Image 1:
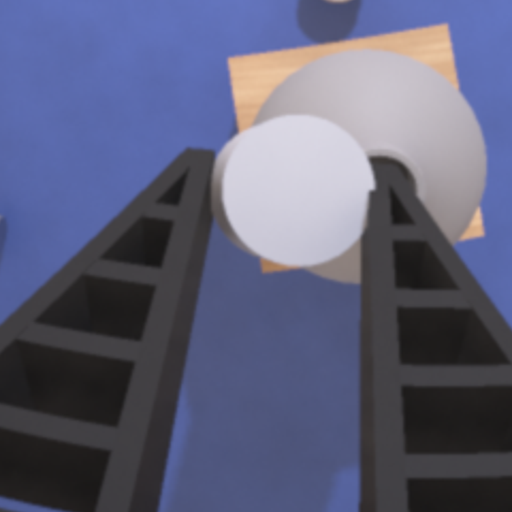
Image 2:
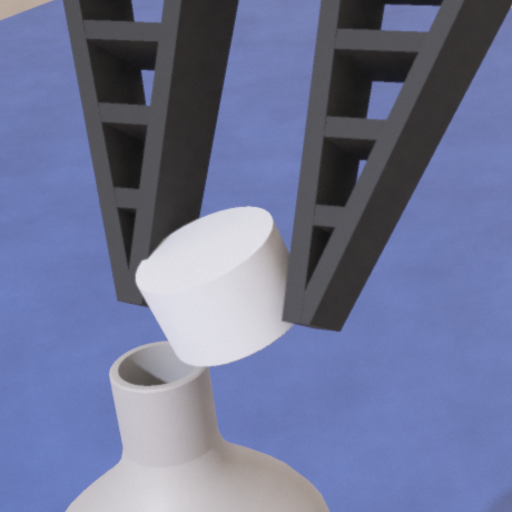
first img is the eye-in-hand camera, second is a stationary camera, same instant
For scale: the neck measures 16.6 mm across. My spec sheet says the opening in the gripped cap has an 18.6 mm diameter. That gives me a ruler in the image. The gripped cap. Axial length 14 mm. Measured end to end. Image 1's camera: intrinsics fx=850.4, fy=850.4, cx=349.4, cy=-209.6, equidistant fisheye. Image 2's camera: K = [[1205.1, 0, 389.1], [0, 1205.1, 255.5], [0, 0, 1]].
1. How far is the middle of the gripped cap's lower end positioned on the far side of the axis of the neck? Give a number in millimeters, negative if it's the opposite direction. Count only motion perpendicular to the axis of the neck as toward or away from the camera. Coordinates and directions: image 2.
-9.4
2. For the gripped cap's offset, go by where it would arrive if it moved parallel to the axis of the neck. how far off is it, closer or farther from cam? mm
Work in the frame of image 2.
closer, 9.4 mm
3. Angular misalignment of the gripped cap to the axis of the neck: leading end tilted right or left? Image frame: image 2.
right
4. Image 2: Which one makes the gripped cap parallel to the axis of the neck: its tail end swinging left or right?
right
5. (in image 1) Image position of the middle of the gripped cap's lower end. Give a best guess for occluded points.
(278,191)
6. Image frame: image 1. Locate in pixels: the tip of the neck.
(379,192)
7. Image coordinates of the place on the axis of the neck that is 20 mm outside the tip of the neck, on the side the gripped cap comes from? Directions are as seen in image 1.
(388,209)
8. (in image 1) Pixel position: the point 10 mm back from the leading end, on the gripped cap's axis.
(293,190)
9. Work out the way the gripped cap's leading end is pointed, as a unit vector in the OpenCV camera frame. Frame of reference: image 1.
[-0.30, 0.45, 0.84]
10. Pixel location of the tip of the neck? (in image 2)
(158,364)
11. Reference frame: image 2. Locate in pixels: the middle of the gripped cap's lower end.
(241,321)
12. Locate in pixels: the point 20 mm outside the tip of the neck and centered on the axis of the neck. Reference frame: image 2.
(140,258)
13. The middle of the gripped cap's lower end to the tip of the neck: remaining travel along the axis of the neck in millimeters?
10.8 mm
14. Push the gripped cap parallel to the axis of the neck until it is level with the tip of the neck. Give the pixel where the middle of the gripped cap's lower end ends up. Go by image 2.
(249,378)
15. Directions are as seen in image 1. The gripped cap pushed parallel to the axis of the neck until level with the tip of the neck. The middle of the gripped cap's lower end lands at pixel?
(281,183)
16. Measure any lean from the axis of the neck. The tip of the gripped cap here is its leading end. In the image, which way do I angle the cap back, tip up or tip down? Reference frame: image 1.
Tip up
